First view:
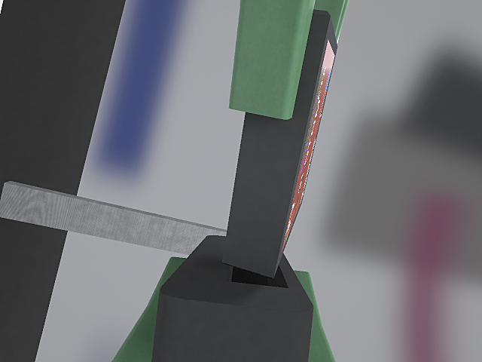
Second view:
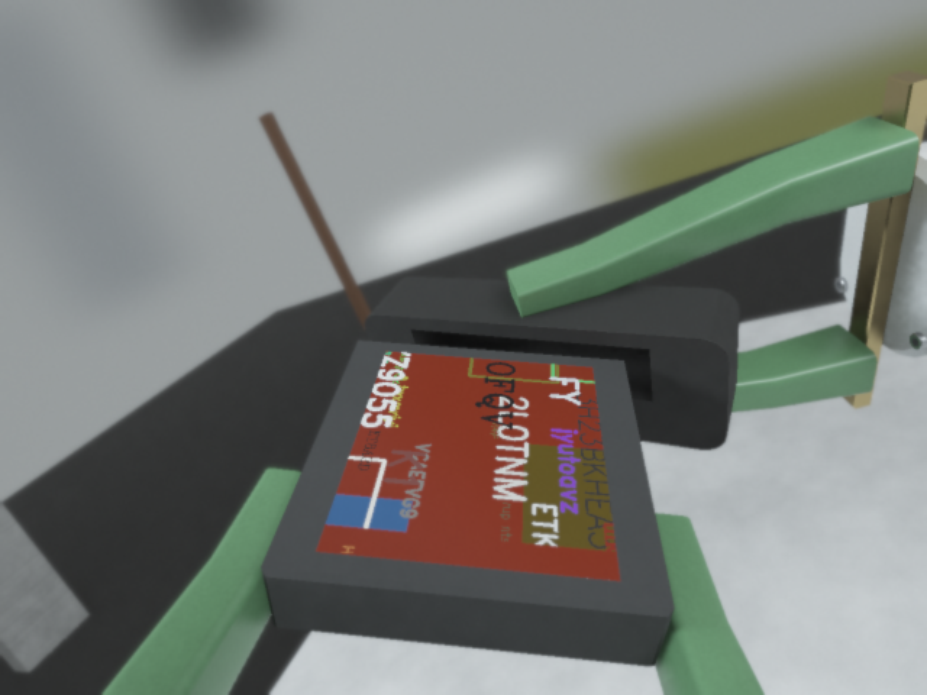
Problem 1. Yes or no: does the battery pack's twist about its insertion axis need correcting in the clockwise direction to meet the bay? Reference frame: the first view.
No
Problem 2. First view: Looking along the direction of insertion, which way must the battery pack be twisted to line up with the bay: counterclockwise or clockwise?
counterclockwise
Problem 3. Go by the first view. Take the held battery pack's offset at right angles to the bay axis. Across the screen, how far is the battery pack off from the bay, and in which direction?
4.5 mm to the right
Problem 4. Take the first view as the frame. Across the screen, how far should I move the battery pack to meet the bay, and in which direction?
4.5 mm to the left
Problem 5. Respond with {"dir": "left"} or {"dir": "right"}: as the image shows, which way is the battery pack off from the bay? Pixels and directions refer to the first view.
{"dir": "right"}
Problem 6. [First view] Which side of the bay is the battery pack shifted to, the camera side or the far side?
The far side, 5.3 mm.
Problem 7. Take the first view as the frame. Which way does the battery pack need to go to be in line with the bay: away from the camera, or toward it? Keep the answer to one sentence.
It needs to go toward the camera.
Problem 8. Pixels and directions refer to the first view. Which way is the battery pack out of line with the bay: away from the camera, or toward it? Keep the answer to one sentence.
It is out of line away from the camera.
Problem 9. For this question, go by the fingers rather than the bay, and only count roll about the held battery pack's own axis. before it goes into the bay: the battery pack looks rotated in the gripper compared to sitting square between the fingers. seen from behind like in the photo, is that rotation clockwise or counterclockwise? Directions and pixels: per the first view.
counterclockwise
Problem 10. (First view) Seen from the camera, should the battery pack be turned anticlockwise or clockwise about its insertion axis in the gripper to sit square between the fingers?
Clockwise
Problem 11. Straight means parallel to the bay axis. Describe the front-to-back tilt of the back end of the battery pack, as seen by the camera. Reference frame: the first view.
Leaning toward the camera
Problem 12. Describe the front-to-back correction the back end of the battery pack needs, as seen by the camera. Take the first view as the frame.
Leaning away from the camera
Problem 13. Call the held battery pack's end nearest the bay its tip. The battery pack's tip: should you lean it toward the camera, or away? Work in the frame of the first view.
toward
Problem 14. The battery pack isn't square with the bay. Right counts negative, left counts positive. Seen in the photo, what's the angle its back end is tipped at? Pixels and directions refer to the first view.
-4.6°
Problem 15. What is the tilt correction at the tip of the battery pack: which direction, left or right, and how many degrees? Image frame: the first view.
Right, 4.6°
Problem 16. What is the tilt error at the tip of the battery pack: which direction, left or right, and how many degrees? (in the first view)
Left, 4.6°
